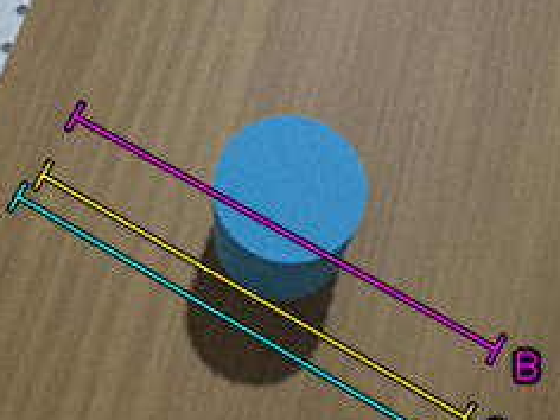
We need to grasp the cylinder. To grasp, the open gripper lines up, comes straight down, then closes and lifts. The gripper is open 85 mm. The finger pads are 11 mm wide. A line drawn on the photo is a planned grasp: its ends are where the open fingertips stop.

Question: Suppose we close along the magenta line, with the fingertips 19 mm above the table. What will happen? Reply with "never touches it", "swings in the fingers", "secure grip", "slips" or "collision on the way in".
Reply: secure grip
